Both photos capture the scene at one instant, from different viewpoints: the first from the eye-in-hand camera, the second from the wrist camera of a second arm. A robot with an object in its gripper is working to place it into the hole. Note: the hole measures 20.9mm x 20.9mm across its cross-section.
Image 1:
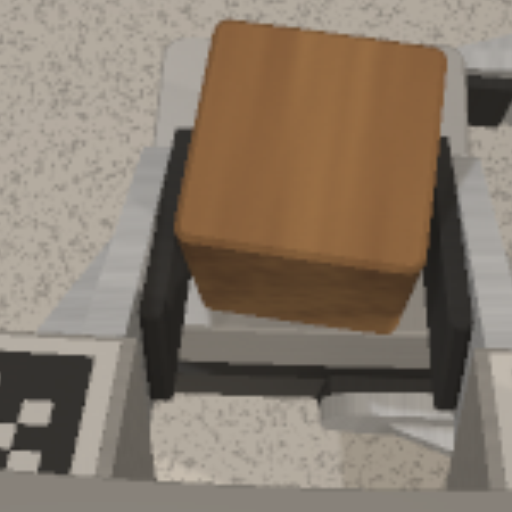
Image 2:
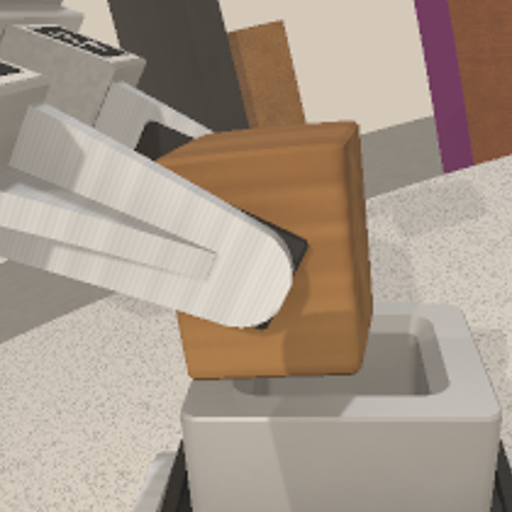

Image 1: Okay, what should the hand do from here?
Tilt the object's back end 5° farther from the camera, pivoting on its leading end. Roll it 7° counterclockwise, as seen from its back end. Move the object 6.7 mm farther from the camera. Then push it straight in.
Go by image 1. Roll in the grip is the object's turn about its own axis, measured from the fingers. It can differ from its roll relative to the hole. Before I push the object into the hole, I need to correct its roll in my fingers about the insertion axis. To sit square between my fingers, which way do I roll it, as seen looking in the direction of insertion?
Counterclockwise
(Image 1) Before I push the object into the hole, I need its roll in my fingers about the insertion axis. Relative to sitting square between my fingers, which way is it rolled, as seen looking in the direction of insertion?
Clockwise
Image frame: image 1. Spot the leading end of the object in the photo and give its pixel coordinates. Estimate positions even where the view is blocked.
[311, 229]
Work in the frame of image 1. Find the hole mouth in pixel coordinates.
[310, 175]
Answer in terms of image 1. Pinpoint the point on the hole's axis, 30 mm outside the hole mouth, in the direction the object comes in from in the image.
[313, 23]
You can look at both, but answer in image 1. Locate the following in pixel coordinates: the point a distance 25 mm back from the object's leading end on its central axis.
[315, 141]
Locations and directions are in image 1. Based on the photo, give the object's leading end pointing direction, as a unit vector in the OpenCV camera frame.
[-0.01, 0.34, 0.94]
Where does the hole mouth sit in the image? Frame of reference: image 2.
[341, 349]
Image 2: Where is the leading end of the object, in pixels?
[287, 343]
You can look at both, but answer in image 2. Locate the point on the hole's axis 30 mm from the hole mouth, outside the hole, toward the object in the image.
[341, 106]
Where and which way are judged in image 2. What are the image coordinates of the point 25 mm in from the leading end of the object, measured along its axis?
[262, 143]
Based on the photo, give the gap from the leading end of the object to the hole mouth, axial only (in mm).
1.1 mm
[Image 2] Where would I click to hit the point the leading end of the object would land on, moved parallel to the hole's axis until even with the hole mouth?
[287, 351]
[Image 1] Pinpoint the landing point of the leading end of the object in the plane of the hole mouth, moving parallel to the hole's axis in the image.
[311, 233]
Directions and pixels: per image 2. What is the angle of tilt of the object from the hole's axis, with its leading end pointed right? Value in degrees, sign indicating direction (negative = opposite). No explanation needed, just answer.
+5
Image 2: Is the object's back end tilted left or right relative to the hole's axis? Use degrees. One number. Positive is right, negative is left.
-5
